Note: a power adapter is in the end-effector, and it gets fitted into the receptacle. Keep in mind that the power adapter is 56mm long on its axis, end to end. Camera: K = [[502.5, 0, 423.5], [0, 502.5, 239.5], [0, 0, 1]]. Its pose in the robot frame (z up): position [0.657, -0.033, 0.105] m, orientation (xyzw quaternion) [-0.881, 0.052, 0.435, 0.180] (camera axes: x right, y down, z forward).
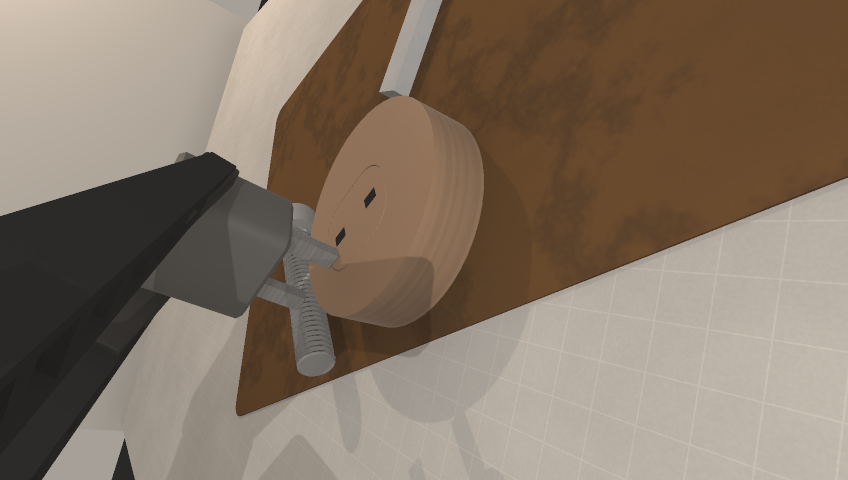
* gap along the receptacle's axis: 11.3 mm
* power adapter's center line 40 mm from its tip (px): [202, 234]
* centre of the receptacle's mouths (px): [354, 218]
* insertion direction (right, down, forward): [0.79, 0.27, 0.56]
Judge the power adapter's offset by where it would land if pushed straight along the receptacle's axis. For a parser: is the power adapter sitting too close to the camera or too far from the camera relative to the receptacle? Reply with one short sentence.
It is too close to the camera.
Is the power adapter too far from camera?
No
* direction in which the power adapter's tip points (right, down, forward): [0.79, 0.39, 0.47]
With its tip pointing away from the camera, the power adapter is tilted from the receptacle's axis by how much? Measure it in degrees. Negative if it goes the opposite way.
-5
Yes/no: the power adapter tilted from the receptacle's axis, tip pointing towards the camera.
yes
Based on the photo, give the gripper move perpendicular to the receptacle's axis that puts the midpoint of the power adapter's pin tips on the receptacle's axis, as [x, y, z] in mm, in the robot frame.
[-0.4, 27.7, 0.0]
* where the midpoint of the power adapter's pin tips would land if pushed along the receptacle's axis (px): [346, 288]
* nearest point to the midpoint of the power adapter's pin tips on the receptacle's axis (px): [328, 208]
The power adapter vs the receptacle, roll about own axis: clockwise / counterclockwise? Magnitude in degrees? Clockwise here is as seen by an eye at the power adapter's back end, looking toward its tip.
counterclockwise, 5 deg
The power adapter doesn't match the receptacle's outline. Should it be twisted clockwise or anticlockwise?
clockwise
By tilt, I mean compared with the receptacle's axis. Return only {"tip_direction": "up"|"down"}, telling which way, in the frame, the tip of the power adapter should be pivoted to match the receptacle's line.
{"tip_direction": "up"}
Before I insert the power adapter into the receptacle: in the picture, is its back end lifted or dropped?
Lifted
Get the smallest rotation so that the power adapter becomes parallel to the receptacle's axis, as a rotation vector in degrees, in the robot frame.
[8, 2, 0]
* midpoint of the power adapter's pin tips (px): [317, 281]
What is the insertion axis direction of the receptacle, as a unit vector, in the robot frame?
[0.00, 0.00, -1.00]
